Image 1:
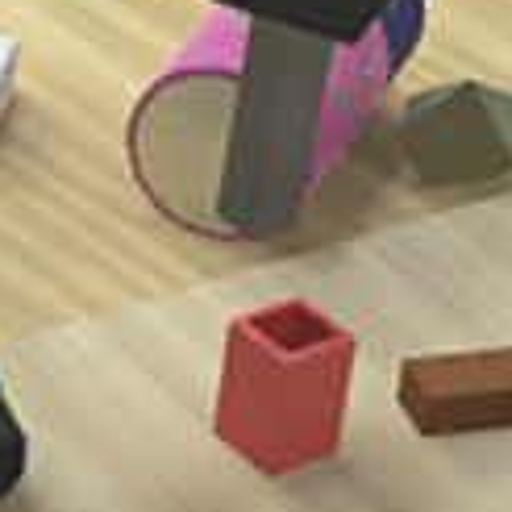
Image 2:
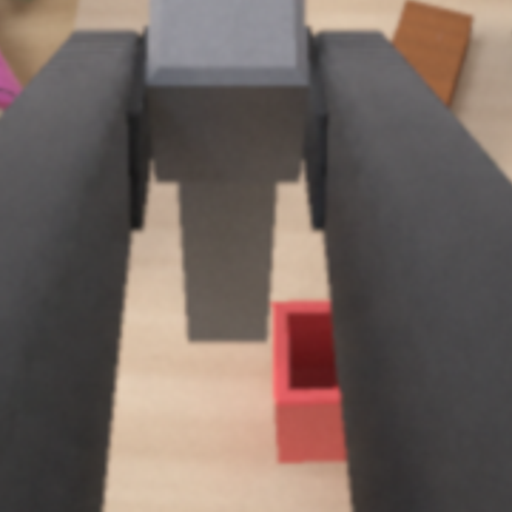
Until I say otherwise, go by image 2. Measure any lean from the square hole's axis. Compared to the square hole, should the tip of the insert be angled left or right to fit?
Right.
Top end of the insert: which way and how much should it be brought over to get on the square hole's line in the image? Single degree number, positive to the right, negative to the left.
-3°
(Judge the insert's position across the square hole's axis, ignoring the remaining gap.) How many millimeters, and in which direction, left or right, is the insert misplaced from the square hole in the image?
12 mm, left
